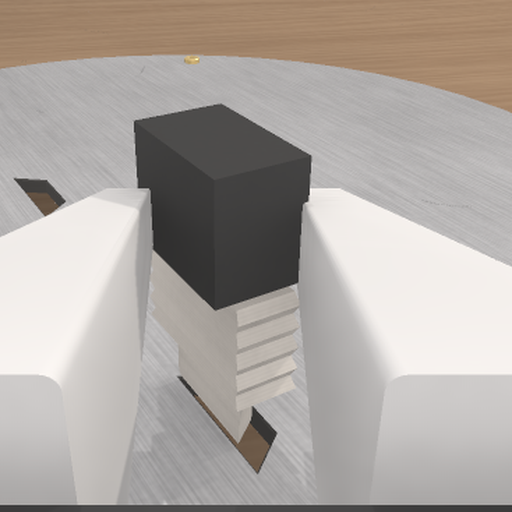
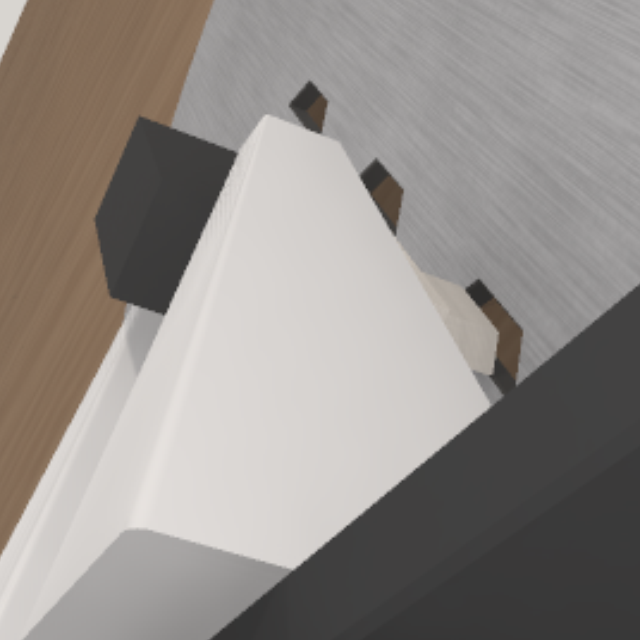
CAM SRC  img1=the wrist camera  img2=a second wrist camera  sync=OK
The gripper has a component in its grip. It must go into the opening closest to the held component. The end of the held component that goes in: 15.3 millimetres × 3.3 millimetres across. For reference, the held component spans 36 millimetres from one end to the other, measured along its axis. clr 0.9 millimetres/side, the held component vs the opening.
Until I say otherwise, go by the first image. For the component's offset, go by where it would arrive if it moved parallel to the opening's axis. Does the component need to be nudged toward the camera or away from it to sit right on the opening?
Toward it
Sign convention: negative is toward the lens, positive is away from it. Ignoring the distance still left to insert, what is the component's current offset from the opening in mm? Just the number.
2
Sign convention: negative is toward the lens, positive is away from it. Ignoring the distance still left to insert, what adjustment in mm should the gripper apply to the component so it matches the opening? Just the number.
-2
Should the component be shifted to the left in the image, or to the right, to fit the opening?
It should be shifted to the right.
